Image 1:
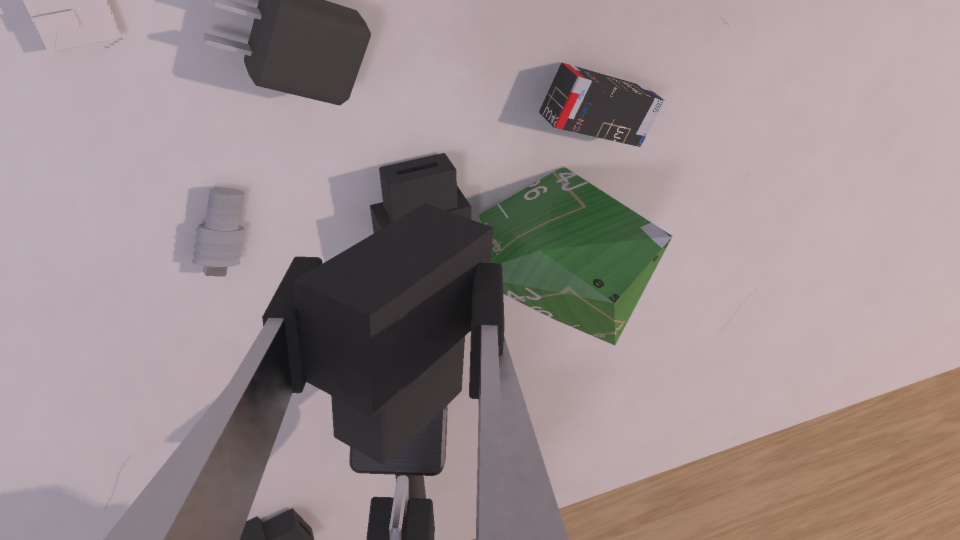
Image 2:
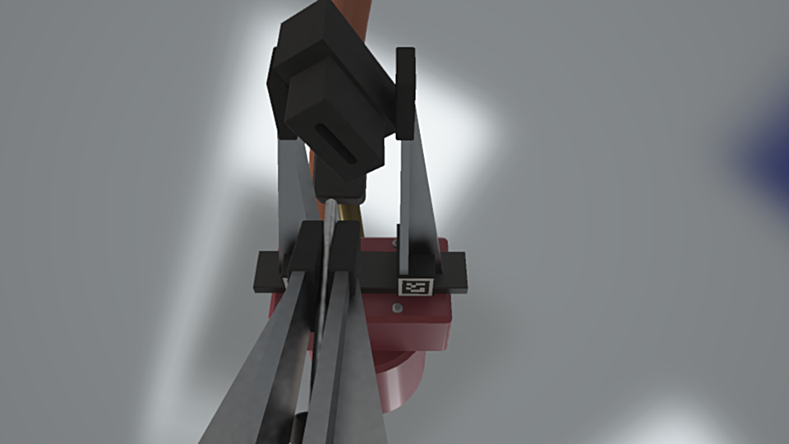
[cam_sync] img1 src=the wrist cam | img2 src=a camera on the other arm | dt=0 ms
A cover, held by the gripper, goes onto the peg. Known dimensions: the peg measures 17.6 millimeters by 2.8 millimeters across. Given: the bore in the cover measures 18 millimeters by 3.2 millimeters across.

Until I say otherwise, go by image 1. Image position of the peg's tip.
(399, 500)
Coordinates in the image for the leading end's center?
(400, 412)
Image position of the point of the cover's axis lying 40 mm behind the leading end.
(401, 263)
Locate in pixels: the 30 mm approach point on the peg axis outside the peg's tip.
(396, 399)
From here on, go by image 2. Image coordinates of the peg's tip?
(333, 217)
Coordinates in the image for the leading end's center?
(336, 144)
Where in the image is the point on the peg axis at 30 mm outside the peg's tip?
(340, 137)
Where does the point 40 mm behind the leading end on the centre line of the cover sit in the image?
(341, 60)
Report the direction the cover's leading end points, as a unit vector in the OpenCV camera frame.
[0.02, 0.77, -0.64]
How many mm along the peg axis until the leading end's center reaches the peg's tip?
20.8 mm
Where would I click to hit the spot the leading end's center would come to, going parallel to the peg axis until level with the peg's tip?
(331, 202)
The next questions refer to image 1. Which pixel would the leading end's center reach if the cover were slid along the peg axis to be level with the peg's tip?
(402, 479)
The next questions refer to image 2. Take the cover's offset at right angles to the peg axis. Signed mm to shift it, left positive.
-0.9 mm
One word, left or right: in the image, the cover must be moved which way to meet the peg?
right
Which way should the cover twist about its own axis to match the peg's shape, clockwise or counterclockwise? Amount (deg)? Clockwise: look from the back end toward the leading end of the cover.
counterclockwise, 32°
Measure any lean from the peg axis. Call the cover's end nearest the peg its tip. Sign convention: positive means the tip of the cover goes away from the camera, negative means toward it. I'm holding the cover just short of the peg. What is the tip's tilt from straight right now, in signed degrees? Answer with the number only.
-4
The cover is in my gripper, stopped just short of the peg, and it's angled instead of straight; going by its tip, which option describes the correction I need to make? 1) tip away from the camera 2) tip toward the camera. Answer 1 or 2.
1
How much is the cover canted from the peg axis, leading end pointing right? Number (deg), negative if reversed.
1
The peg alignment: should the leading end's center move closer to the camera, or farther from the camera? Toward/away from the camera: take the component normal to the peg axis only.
farther
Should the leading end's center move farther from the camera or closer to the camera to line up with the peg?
farther
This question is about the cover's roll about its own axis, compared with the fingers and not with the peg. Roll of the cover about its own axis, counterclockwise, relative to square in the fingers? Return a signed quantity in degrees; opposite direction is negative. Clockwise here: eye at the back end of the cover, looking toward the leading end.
-32
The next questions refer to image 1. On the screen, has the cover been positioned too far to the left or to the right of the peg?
It has been positioned too far to the right.
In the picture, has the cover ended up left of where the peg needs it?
No
